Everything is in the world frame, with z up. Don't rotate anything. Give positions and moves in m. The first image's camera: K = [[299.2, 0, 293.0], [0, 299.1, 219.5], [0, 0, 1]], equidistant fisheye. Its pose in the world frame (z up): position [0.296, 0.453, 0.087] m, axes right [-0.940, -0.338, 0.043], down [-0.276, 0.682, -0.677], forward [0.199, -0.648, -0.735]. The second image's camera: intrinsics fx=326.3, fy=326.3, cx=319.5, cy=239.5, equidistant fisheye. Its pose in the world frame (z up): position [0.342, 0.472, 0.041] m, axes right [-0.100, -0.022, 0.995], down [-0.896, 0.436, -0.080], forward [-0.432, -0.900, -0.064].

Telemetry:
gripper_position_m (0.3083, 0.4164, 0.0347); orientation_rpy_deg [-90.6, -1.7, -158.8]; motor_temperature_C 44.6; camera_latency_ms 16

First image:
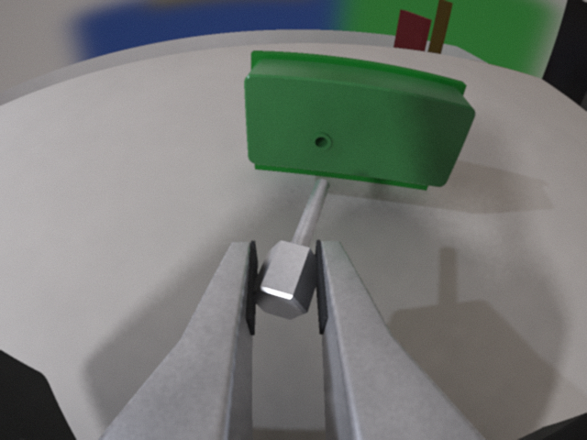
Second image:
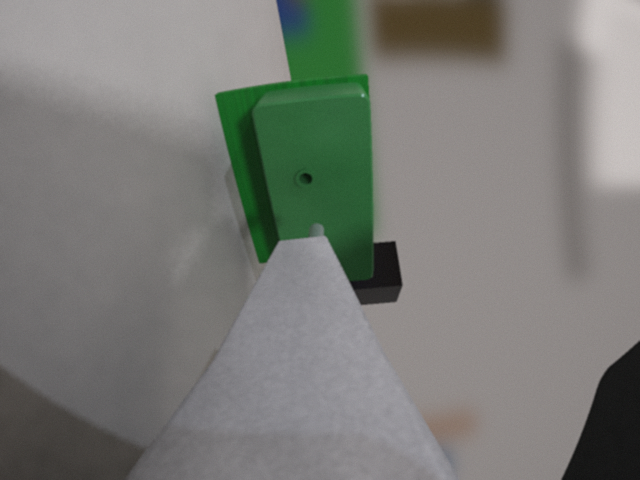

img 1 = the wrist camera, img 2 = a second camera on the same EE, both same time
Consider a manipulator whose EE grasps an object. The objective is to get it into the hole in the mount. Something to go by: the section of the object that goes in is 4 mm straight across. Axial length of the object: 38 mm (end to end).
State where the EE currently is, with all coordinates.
(0.3083, 0.4164, 0.0347)
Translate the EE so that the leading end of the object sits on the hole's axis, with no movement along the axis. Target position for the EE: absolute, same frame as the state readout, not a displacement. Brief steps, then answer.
Now at (0.3083, 0.4164, 0.0347)
Move by (0.0013, 0.0003, -0.0038)
x: 0.3083 + 0.0013 = 0.3096
y: 0.4164 + 0.0003 = 0.4167
z: 0.0347 - 0.0038 = 0.0309
Final answer: (0.3096, 0.4167, 0.0309)
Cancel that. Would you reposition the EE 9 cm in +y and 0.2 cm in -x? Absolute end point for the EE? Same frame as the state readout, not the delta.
(0.3063, 0.5064, 0.0347)
